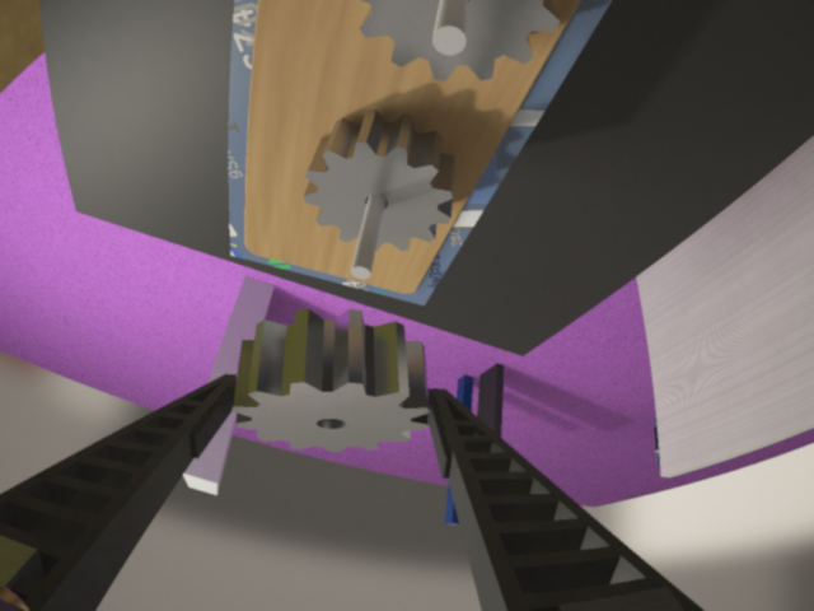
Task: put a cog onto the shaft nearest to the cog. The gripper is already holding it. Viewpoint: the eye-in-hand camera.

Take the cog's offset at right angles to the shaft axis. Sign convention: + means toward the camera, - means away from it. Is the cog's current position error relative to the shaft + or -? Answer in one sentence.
The error is -.
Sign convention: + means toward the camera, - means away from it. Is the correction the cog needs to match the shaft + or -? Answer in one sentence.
The correction is +.
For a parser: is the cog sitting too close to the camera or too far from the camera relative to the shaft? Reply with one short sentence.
It is too far from the camera.
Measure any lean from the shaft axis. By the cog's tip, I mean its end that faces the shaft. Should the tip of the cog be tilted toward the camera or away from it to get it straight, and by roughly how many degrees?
Toward the camera, 4°
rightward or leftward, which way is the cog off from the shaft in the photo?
leftward
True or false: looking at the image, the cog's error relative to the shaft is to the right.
False
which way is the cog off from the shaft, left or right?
left
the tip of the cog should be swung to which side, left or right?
right
